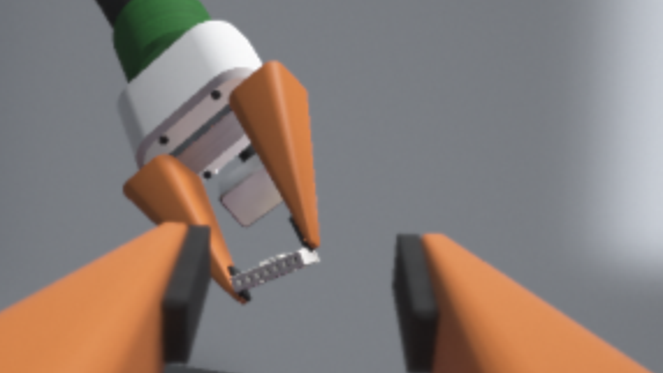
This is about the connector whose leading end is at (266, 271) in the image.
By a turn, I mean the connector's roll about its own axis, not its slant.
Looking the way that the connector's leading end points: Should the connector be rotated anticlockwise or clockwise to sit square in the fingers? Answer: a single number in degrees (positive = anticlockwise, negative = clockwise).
-16
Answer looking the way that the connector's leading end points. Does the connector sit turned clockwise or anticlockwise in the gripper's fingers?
Anticlockwise
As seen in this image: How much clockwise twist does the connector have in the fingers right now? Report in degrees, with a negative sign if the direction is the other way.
16
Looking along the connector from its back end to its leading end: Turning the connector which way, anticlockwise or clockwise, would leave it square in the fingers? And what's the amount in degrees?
16° clockwise
